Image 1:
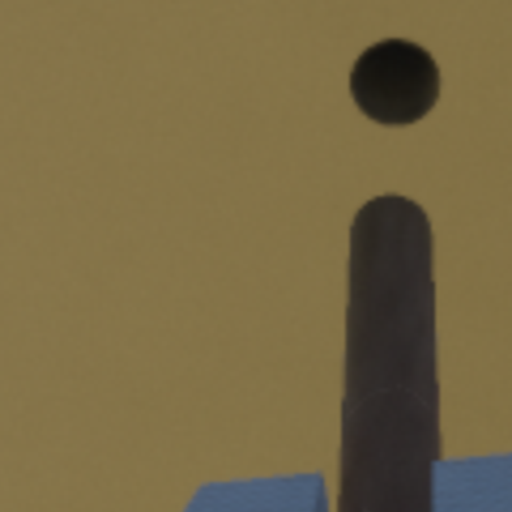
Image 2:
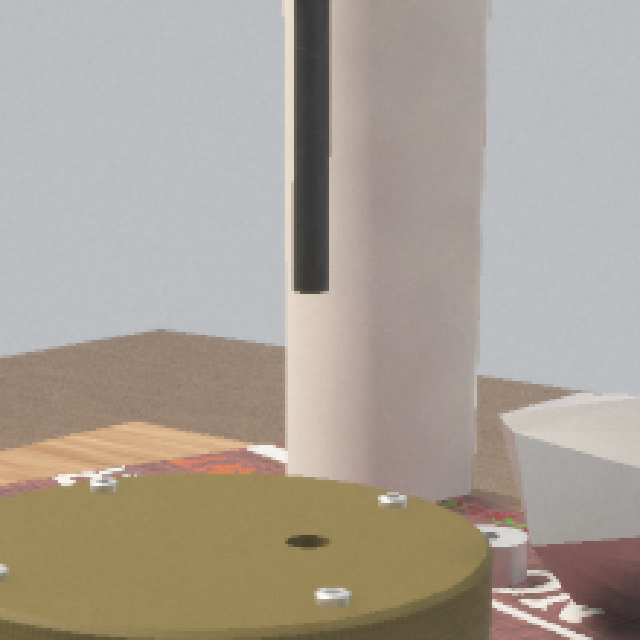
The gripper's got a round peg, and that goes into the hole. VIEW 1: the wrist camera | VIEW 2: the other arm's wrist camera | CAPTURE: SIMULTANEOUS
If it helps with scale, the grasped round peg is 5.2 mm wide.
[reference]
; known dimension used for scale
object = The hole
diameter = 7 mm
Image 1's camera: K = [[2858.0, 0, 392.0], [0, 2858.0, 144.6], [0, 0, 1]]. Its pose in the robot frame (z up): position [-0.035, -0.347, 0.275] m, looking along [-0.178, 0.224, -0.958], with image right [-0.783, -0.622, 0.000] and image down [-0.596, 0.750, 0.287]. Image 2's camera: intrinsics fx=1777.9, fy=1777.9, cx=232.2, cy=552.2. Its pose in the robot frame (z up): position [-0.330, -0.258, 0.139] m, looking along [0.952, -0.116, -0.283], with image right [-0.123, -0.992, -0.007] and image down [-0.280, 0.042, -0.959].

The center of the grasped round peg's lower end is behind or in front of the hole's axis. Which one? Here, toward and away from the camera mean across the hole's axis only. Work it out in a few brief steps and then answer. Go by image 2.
Image 2: leading end at (310, 291), hole at (308, 541)
Image 1: leading end at (391, 233), hole at (395, 82)
Let g be the gap along the axis, d the offset away from image 2's camera, and s the offset to the right in image 2
s ≈ 0.2 mm
In image 2 it looks 37.0 mm out along the axis: 0.96 g + 0.28 d = 37.0
In image 1 it looks 9.6 mm out along the axis: 0.27 g - 0.72 d - 0.64 s = 9.6
Solving: g = 38.3 mm, d = 0.8 mm
Final answer: behind
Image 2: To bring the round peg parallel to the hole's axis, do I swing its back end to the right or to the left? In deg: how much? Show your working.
Leading end at (310, 291)
30 mm back along its center line: (311, 81)
If it were straight, that would be at (311, 81)
The difference has a component of 0.0 px to the right
At about 7.0 px/mm, that's 0.0 / 7.0 = 0.0 mm
Its back end leans asin(0.0 / 30) = 0° that way
Final answer: 0°
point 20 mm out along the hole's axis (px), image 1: (395, 158)
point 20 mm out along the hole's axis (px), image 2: (308, 413)
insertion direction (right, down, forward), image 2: [0.01, 0.96, 0.28]
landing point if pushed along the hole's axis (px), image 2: (309, 540)
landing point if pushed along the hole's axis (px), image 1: (391, 75)
